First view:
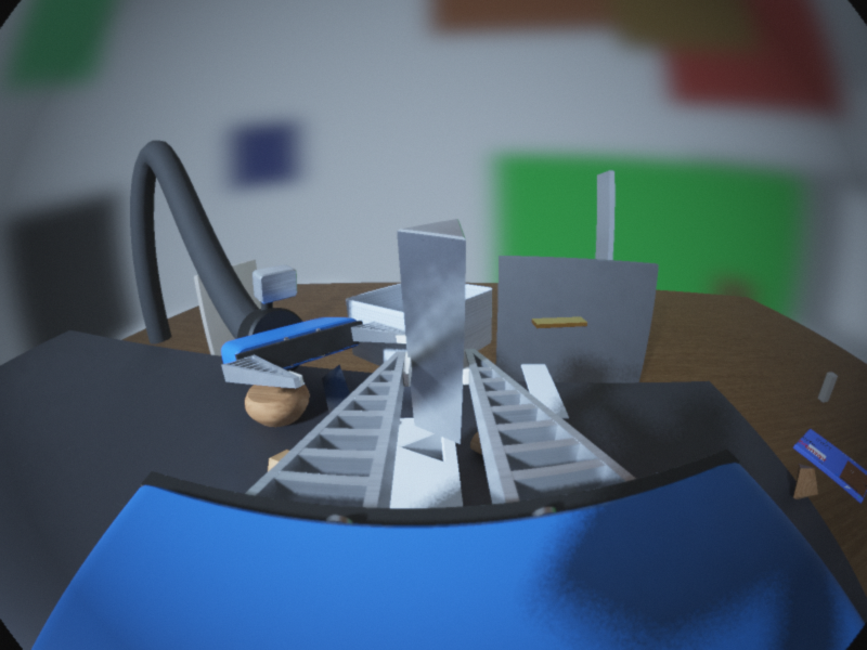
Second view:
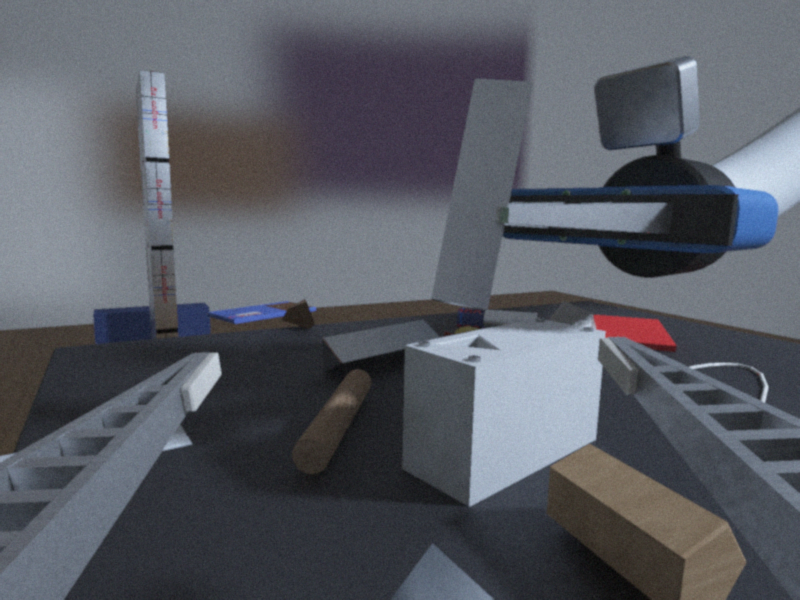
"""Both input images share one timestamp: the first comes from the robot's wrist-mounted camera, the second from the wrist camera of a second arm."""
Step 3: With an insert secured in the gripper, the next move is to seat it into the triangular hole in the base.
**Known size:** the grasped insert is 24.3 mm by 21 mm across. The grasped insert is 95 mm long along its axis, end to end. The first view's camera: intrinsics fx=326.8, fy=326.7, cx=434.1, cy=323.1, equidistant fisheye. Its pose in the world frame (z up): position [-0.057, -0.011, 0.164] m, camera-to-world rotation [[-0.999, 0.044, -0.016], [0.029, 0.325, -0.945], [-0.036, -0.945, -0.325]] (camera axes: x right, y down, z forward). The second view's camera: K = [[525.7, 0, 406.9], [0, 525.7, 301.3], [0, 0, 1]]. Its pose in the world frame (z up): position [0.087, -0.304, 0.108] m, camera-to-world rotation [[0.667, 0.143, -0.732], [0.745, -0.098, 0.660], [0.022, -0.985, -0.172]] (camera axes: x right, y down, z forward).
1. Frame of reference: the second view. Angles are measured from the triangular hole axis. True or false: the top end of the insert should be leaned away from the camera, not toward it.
False
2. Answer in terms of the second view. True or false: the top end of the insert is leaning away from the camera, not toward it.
True
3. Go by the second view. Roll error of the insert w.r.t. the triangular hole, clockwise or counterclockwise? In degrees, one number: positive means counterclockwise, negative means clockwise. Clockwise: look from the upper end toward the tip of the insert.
-1
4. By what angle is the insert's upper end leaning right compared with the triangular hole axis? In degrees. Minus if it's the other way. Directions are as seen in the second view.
+9
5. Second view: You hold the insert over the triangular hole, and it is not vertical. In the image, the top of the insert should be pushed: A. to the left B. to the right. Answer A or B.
A
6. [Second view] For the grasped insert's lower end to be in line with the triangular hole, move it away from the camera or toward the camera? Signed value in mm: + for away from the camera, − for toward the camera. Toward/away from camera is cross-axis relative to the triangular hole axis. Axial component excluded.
-6.9
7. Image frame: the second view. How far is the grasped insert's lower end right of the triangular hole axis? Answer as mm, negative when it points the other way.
-4.5
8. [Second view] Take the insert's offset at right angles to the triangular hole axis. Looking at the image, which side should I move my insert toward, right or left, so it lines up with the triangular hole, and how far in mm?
Right, 4.5 mm
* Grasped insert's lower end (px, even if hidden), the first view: (443, 425)
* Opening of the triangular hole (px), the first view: (428, 445)
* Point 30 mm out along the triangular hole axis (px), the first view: (425, 396)
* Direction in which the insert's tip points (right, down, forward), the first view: [0.03, 0.84, 0.54]
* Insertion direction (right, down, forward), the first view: [0.04, 0.94, 0.33]
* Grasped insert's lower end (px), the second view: (462, 306)
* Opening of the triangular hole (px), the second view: (471, 342)
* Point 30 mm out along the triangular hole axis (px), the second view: (474, 271)
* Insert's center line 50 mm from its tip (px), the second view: (485, 191)
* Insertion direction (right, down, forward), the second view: [-0.02, 0.98, 0.17]
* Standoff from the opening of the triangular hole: 14.1 mm
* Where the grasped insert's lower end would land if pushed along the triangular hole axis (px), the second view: (460, 338)
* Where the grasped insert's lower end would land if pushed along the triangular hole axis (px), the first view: (444, 447)
